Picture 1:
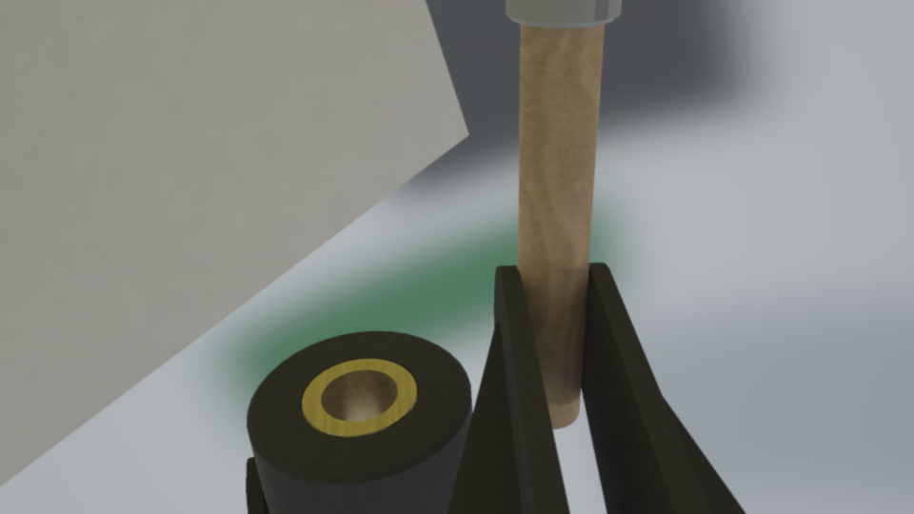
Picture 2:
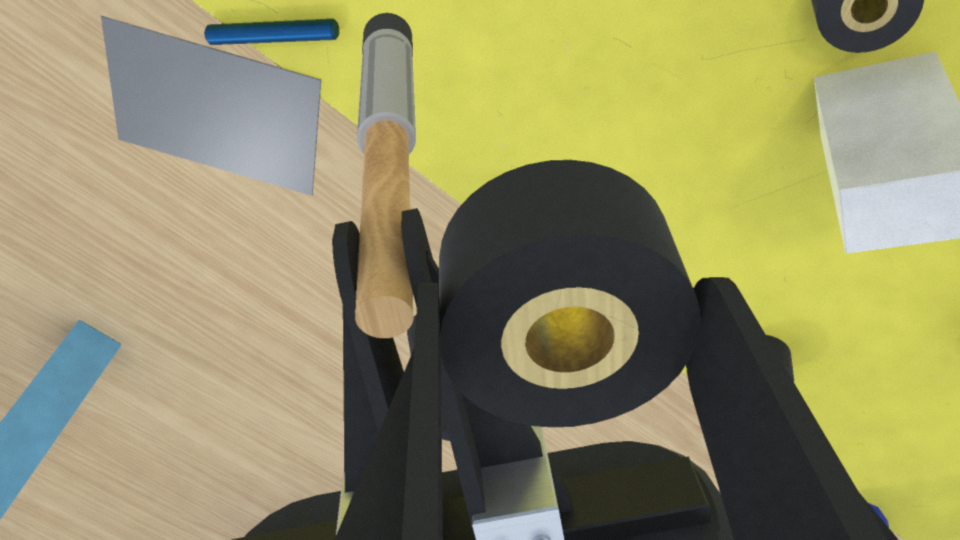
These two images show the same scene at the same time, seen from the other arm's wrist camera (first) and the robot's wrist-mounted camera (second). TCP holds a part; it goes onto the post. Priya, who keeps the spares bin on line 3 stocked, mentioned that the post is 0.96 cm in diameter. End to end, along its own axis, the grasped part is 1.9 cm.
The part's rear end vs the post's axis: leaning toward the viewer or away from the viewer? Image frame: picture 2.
toward

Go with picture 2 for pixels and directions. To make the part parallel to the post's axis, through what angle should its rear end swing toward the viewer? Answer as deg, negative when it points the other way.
-2

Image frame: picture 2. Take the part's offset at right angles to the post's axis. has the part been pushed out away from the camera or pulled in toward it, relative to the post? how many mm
pulled in toward the camera, 10.3 mm

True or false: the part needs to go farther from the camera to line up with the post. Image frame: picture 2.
True

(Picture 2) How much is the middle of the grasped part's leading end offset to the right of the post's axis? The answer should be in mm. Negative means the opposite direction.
28.1

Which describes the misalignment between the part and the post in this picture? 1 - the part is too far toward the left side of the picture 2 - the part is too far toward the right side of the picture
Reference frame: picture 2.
2

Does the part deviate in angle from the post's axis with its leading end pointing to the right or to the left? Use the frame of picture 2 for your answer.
right
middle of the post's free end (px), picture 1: (547, 408)
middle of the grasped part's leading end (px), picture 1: (359, 394)
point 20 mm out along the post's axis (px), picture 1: (543, 504)
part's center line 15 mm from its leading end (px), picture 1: (370, 462)
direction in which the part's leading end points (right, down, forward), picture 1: [-0.06, -0.86, -0.51]
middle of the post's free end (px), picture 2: (384, 317)
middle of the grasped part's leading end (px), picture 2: (553, 256)
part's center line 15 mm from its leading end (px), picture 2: (566, 320)
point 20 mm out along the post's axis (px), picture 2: (383, 410)
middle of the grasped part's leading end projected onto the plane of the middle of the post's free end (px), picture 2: (552, 251)
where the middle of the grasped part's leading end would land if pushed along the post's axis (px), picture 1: (358, 387)
